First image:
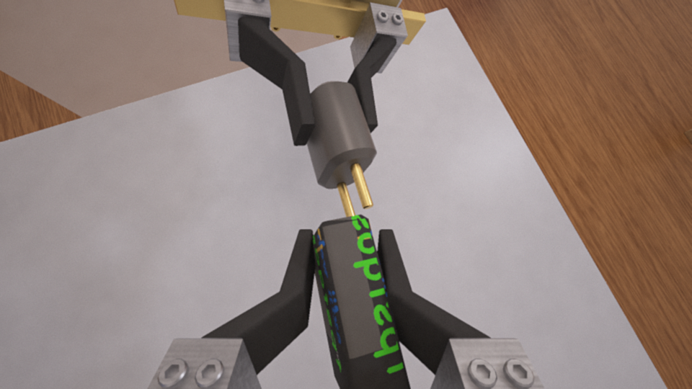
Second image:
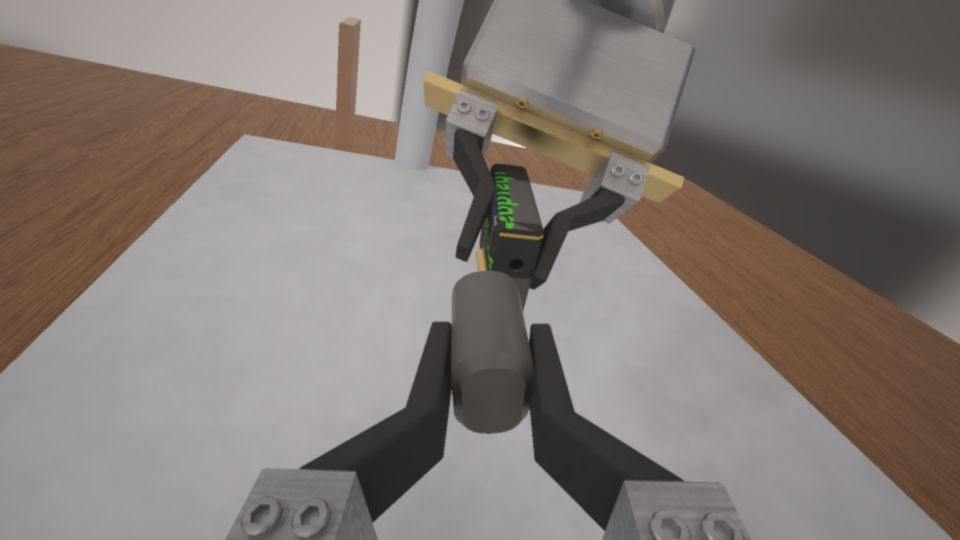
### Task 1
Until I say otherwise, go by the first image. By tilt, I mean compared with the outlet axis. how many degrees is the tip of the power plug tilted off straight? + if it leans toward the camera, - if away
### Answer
+2°
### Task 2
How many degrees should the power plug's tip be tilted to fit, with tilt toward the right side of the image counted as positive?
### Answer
-4°
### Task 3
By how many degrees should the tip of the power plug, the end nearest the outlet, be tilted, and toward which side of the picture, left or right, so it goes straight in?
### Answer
4° to the left
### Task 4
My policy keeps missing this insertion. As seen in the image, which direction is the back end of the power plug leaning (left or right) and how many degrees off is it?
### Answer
Left, 4 degrees
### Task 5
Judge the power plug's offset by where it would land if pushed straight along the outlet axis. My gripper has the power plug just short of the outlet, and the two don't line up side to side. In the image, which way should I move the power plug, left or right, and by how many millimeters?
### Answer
Left, 13.9 mm
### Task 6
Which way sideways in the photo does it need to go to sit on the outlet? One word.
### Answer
left
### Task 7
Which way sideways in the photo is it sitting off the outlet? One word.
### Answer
right
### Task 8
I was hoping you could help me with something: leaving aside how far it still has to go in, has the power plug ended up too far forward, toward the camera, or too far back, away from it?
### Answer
forward
